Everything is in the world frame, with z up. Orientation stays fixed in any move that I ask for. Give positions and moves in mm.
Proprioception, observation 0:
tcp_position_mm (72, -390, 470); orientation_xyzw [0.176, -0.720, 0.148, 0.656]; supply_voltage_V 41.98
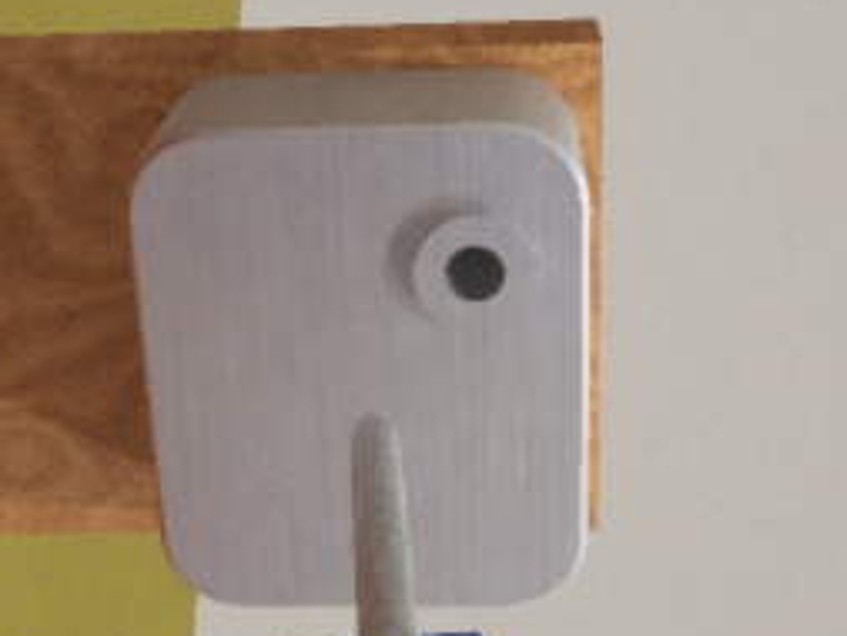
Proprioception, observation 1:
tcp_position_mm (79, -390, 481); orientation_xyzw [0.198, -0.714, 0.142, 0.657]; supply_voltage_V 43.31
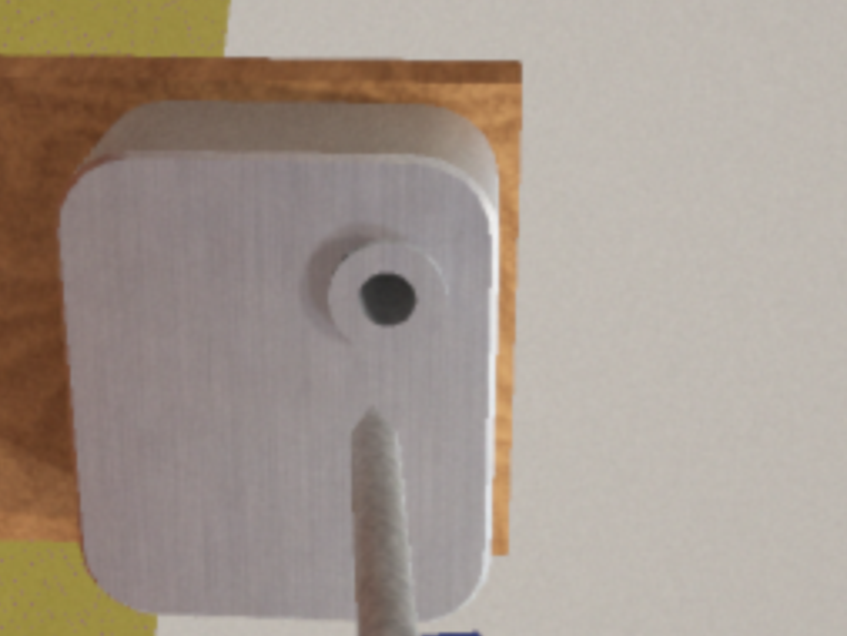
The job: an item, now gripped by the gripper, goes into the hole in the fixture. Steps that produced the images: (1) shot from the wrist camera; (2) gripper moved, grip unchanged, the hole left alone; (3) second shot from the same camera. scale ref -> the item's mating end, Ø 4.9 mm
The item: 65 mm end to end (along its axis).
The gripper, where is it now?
(79, -390, 481)
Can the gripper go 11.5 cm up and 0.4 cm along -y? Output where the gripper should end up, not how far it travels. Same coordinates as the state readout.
(79, -394, 596)
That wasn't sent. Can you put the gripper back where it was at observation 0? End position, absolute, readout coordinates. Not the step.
(72, -390, 470)
